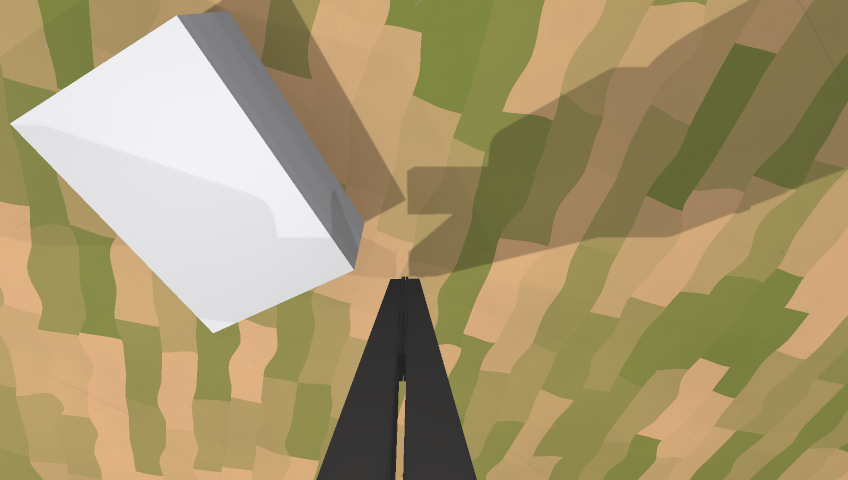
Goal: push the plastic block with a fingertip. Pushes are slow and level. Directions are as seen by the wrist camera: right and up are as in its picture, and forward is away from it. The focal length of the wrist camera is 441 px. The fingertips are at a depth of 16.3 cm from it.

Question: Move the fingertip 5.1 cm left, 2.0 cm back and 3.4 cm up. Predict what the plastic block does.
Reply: It slides along with almost no turn.

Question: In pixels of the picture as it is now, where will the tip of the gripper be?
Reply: [244, 191]

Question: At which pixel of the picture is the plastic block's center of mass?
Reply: [220, 182]

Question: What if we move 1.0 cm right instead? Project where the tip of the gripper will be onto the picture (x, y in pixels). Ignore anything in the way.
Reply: [432, 288]

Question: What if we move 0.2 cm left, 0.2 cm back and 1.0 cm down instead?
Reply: [399, 318]
